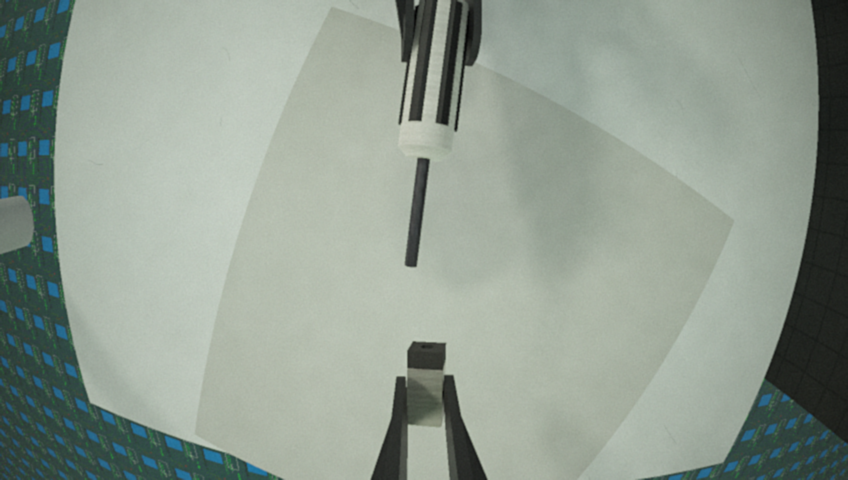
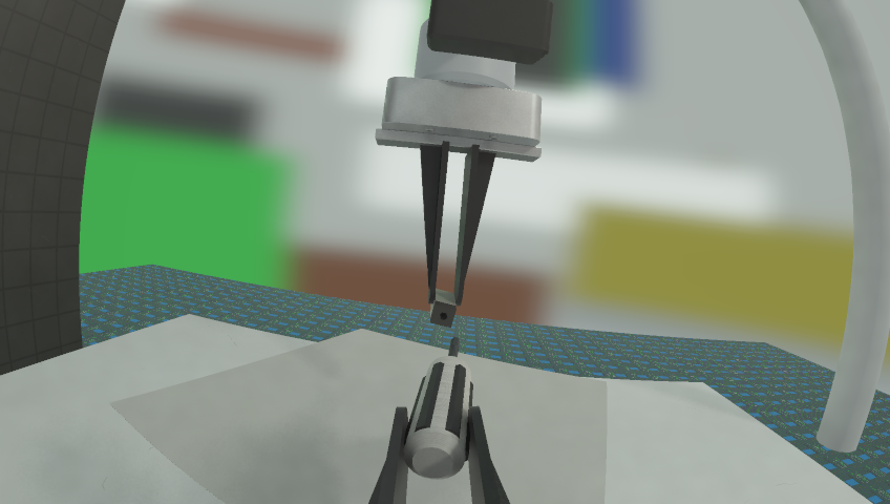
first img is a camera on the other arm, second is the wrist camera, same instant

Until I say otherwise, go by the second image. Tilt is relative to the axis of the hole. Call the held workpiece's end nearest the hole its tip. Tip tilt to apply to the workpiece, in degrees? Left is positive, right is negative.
+6°
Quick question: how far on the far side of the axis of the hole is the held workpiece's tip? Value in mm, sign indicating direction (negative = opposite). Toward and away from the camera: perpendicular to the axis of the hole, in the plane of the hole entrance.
2.0
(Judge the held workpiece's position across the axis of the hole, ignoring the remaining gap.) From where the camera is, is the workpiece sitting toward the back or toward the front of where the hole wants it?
back
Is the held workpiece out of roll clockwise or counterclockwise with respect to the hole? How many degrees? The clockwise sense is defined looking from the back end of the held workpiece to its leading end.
Hard to tell from this view: probably between 18° clockwise and 16° counterclockwise. A closer look or another angle would help.
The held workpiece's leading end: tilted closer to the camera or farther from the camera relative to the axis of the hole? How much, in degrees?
5° farther
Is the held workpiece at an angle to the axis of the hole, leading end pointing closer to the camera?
No
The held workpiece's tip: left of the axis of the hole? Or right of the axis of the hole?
Right
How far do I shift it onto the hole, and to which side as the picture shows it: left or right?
5.2 mm to the left
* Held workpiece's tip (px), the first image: [410, 266]
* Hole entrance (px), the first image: [427, 346]
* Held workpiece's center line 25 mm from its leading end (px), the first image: [420, 187]
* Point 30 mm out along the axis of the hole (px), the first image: [427, 254]
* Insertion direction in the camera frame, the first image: [-0.01, 1.00, 0.04]
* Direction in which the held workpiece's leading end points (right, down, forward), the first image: [-0.12, 0.99, 0.10]
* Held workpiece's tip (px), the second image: [455, 340]
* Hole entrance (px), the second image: [443, 316]
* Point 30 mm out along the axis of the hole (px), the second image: [444, 341]
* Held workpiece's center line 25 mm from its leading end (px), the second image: [451, 362]
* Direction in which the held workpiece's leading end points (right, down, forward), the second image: [0.09, -0.16, 0.98]
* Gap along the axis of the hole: 26.1 mm
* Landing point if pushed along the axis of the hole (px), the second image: [453, 319]
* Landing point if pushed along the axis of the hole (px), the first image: [410, 345]
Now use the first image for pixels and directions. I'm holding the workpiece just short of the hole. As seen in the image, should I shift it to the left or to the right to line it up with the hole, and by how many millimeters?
To the right, 5.4 mm
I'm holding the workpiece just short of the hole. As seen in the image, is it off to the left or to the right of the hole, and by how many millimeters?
To the left, 5.4 mm
